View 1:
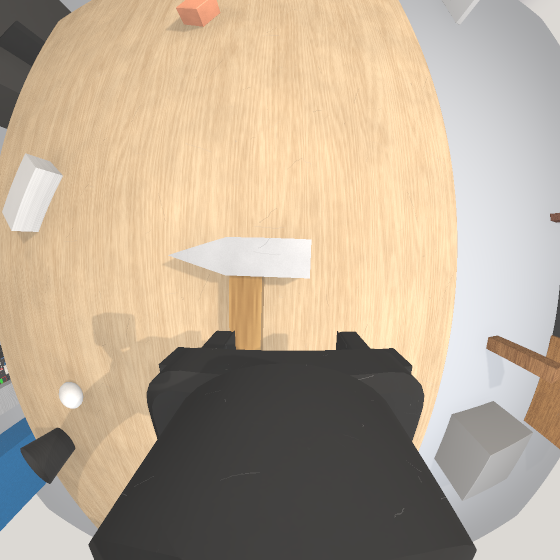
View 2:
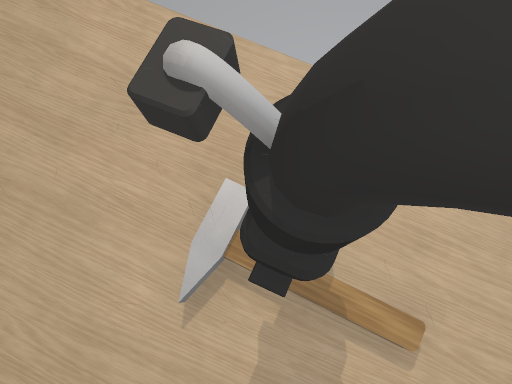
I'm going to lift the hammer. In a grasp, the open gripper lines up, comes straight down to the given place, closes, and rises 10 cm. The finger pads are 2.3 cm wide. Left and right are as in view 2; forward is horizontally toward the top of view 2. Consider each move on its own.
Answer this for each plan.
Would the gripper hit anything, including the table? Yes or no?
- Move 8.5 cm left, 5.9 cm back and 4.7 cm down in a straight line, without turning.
Yes
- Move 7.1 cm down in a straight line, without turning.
Yes
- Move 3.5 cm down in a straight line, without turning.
No
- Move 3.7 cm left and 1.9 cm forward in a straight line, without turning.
No
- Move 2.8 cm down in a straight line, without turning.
No
